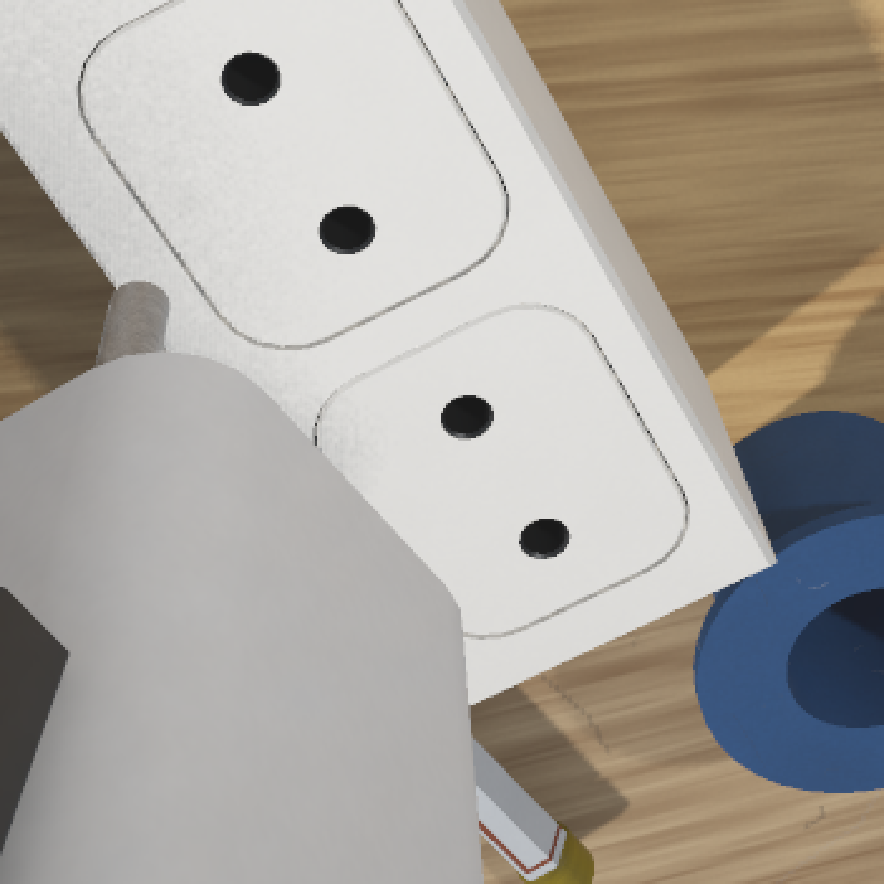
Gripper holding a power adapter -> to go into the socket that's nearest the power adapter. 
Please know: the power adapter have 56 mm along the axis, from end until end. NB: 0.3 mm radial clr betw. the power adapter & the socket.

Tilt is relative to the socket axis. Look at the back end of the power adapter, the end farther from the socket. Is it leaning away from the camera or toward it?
Away
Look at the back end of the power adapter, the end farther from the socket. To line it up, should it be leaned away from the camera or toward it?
Toward it
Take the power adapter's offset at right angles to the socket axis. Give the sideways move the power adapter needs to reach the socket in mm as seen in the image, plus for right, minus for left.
+5.9 mm
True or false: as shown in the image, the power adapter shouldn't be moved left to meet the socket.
True
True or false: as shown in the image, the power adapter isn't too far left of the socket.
False
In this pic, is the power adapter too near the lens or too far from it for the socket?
Too far
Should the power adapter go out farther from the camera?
No
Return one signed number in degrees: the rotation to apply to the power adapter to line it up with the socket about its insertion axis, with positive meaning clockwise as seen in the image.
6
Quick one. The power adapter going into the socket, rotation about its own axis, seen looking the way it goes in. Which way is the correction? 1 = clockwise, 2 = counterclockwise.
1
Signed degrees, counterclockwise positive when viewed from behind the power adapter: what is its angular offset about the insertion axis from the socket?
+6
